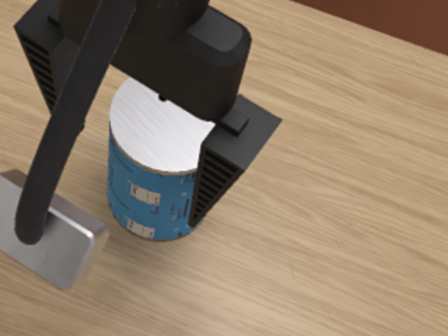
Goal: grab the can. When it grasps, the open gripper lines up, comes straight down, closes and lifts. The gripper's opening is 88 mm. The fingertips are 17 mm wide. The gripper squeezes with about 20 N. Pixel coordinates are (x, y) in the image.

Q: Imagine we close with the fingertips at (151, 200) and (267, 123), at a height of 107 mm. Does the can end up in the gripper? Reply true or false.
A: false
